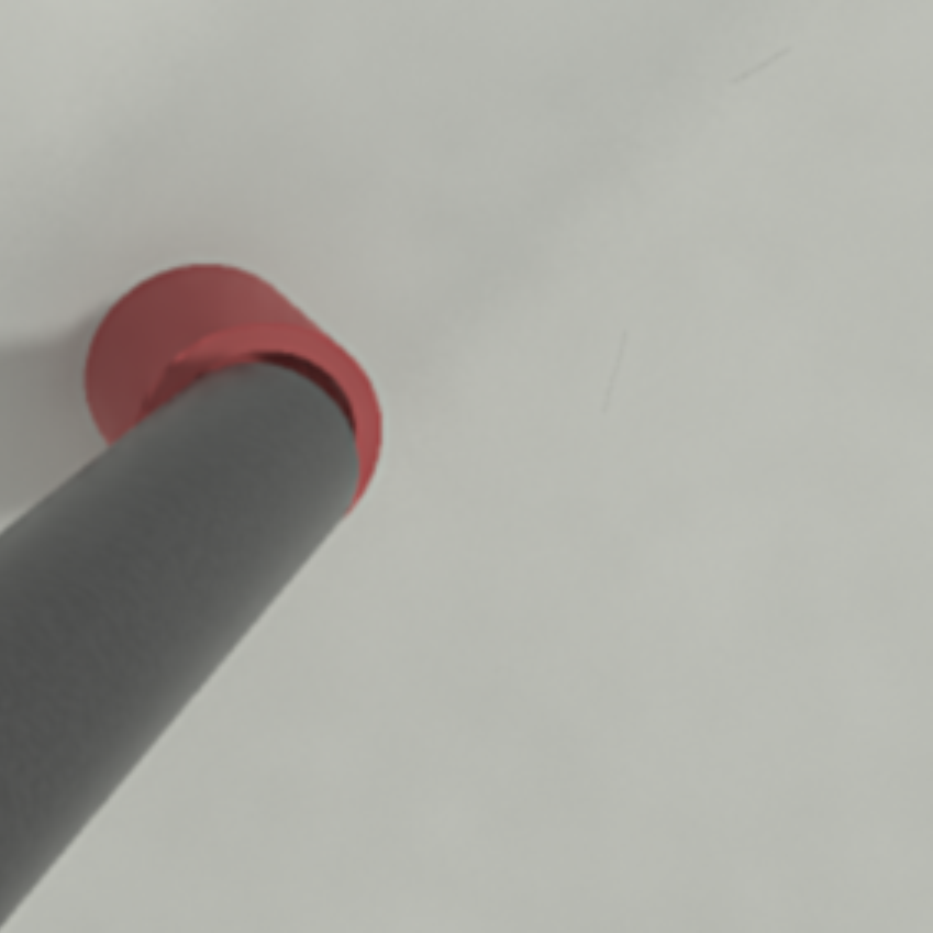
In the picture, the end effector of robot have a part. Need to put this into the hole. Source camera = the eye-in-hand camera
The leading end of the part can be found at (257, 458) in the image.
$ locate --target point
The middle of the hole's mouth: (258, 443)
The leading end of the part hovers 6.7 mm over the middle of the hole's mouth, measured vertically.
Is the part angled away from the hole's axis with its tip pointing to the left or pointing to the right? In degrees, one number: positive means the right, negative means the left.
+33
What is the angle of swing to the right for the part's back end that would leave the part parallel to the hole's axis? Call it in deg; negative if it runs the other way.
+33
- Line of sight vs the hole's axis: 26°
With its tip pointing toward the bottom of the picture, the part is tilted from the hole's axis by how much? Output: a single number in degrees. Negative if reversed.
+1
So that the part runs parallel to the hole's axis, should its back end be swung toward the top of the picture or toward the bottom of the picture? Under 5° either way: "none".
none
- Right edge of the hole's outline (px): (355, 443)
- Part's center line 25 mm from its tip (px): (181, 531)
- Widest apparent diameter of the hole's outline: 199 px
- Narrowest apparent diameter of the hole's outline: 179 px
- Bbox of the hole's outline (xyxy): [160, 350, 356, 534]
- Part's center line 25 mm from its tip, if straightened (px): (335, 551)
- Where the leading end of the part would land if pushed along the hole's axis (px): (238, 437)
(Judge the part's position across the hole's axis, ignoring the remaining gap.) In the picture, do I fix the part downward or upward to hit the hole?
Fix it downward in the picture.
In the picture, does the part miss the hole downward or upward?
It misses upward in the picture.
